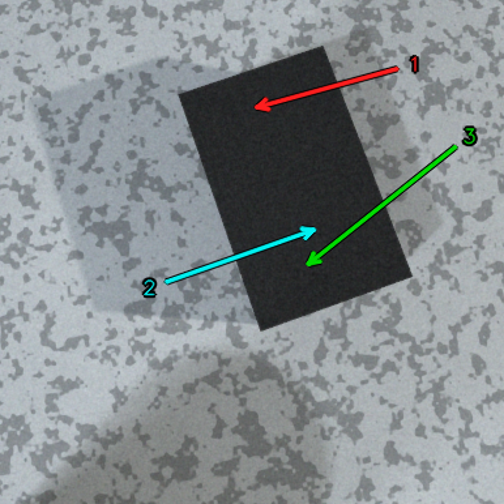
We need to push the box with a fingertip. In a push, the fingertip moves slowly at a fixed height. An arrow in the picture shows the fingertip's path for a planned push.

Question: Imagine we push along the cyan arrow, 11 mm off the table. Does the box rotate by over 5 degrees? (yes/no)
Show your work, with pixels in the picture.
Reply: The push goes from [166, 281] to [313, 229].
In the picture, it goes mostly right.
The center of mass is at [289, 194].
The push's line passes below the center of mass.
Pushing right, below the center of mass, turns it counterclockwise.
Answer: yes
